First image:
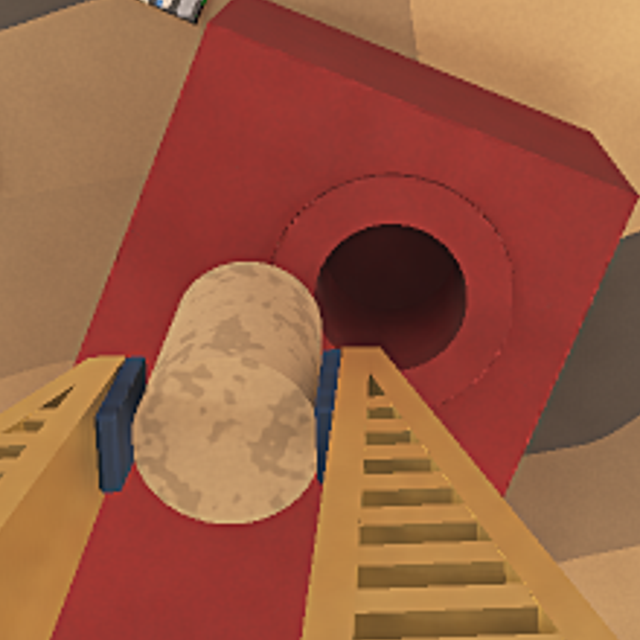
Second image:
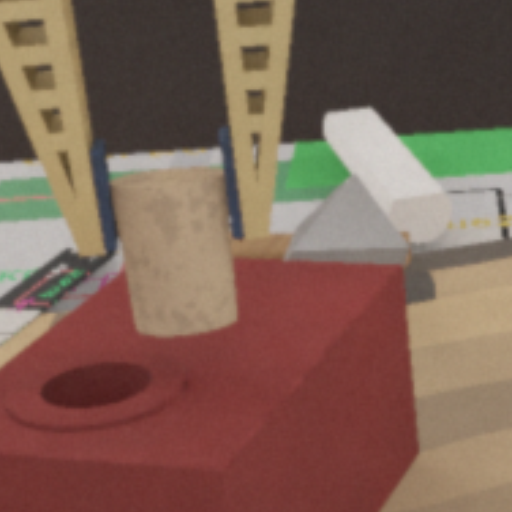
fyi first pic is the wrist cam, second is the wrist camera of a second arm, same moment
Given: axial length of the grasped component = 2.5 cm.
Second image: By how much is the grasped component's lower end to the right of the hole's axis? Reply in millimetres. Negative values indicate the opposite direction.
16.2
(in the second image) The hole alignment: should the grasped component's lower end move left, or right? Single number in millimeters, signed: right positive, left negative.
-16.2
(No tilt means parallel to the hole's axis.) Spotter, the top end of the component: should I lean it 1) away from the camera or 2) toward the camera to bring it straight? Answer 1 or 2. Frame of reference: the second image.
2
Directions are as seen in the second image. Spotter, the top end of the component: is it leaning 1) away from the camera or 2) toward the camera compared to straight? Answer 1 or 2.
1
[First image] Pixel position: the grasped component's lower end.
[248, 328]
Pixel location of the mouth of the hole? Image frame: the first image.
[390, 298]
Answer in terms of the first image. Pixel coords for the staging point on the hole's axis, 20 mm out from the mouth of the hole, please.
[391, 354]
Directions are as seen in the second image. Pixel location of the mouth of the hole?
[96, 384]
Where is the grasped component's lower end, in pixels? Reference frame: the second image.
[187, 322]
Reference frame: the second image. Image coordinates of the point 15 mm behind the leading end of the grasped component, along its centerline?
[175, 234]
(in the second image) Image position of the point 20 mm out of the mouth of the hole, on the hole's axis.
[77, 273]
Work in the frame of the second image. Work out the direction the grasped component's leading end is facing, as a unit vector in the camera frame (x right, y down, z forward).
[0.07, 0.96, 0.28]
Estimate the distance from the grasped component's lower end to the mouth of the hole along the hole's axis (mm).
9.3 mm
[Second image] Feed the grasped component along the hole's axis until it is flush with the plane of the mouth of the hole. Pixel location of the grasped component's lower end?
[194, 373]
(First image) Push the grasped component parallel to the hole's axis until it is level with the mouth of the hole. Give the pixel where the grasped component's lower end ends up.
[255, 303]
